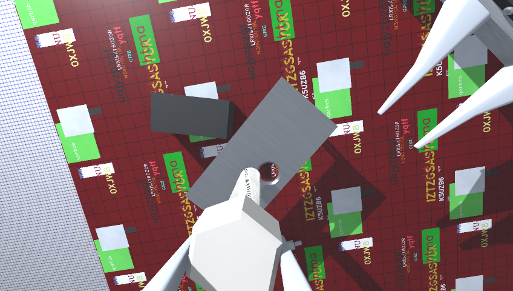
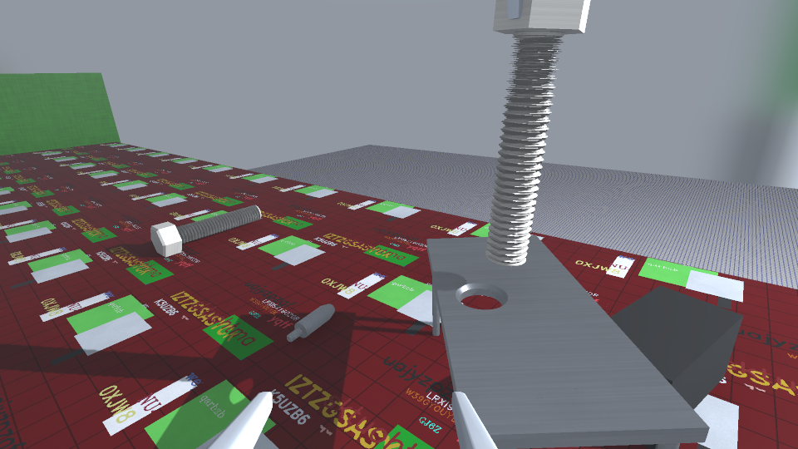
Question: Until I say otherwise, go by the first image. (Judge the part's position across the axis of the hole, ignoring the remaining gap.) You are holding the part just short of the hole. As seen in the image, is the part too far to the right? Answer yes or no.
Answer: No
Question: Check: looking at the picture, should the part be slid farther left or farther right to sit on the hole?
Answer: Farther right
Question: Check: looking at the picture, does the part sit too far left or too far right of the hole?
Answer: Too far left
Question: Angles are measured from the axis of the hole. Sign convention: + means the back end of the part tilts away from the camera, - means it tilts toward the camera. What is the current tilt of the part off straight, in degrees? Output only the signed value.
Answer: -3.9
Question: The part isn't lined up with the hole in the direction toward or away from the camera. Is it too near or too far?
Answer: Too near
